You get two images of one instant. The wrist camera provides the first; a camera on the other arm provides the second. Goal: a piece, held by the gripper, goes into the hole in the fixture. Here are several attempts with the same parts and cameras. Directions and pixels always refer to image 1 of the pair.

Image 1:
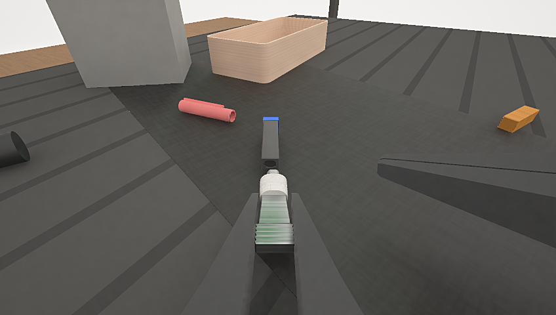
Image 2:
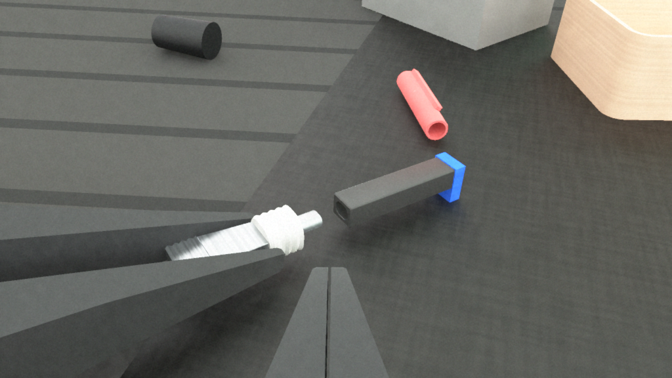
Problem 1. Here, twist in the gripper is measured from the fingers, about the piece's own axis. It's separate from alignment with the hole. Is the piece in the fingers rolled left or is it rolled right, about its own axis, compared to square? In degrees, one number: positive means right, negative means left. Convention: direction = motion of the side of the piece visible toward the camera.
2
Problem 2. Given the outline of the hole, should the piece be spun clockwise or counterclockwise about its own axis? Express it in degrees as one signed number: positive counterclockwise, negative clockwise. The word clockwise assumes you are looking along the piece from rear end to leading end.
2
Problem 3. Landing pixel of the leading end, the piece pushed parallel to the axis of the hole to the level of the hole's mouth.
[273, 160]

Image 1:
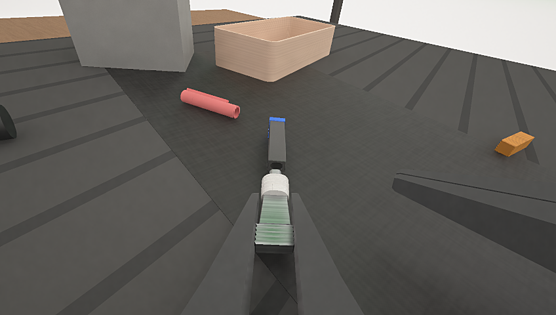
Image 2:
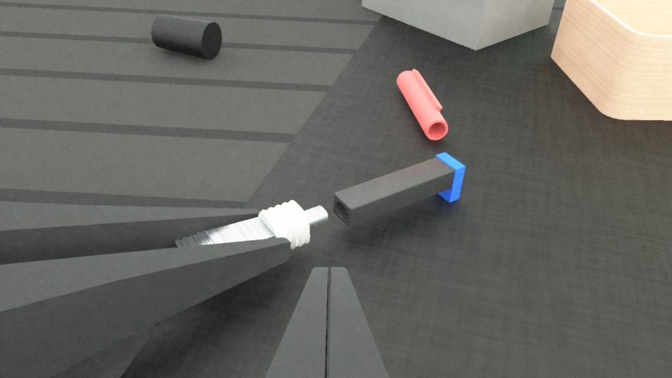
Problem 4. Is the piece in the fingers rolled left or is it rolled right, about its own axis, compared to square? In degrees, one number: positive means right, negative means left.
4
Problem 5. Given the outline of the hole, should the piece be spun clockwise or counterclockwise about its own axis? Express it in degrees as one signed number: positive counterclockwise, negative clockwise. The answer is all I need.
-2
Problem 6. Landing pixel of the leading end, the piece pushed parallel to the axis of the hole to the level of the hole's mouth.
[275, 164]
